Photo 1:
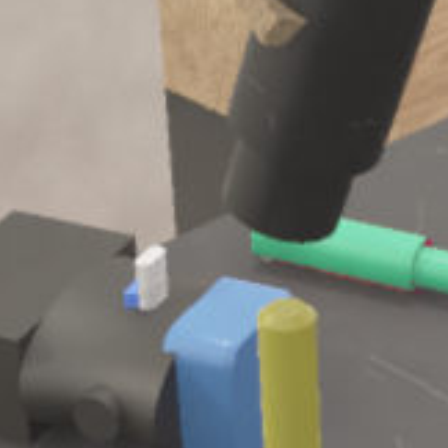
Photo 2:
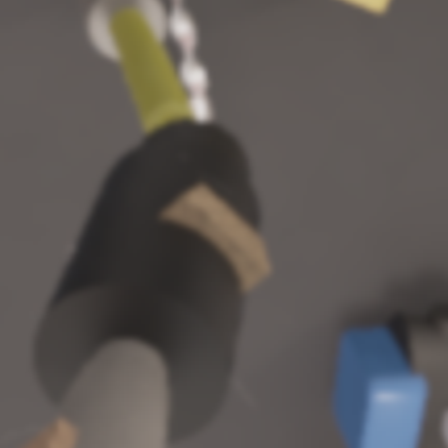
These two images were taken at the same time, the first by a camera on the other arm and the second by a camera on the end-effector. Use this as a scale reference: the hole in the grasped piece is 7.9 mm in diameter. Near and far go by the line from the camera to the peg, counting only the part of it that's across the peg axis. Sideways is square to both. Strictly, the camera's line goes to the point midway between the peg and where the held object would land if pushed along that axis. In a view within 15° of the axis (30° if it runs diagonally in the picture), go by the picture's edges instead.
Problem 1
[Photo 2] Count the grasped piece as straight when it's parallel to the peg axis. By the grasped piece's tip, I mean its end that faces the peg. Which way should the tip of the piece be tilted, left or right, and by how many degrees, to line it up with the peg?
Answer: Left, 17 degrees
